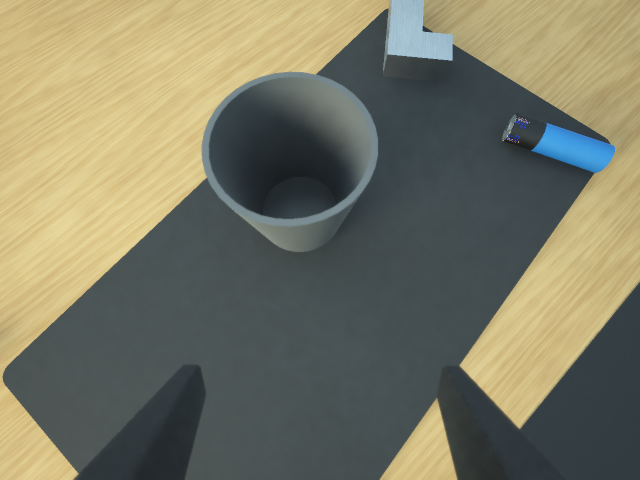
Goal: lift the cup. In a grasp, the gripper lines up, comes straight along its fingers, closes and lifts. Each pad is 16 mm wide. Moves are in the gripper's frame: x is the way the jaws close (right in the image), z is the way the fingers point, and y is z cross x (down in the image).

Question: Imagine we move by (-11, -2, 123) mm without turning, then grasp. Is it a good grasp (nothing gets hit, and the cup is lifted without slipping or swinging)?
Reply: Yes
